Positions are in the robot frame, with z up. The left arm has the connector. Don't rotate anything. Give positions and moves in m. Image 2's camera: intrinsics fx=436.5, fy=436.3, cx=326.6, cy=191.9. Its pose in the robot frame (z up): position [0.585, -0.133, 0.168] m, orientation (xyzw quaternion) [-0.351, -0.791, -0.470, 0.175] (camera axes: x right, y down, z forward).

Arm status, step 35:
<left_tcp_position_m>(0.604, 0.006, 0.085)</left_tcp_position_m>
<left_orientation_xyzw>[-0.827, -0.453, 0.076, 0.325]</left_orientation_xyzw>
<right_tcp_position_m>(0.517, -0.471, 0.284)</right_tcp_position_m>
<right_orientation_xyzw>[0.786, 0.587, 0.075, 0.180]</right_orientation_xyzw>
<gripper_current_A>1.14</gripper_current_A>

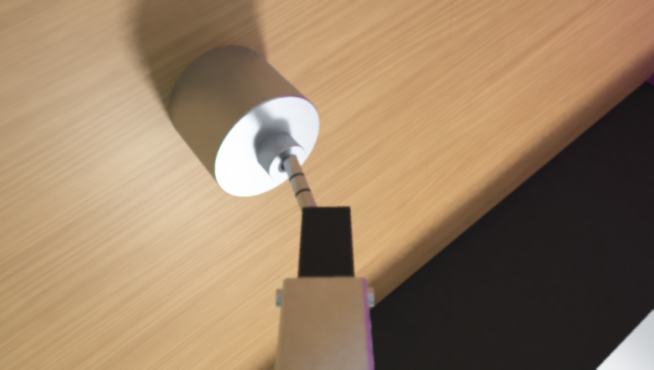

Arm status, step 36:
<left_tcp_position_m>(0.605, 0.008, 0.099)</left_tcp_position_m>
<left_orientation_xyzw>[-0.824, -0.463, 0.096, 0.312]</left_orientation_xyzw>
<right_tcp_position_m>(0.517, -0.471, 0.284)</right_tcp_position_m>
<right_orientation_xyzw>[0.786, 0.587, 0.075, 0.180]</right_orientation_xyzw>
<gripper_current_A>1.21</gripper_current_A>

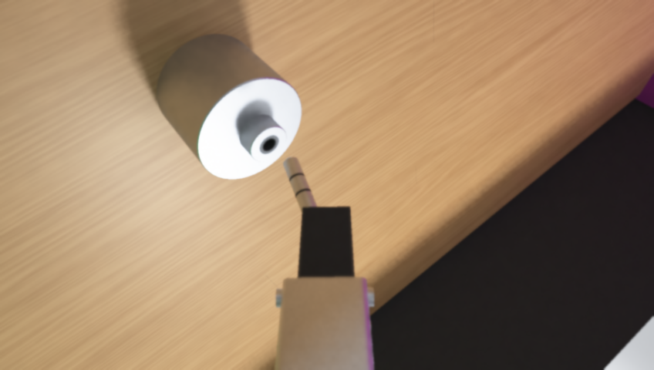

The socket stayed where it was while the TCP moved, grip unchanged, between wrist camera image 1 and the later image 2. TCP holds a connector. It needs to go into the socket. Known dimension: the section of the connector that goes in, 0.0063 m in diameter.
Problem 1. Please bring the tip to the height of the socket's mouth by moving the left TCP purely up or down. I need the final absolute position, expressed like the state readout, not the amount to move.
(0.605, 0.008, 0.083)
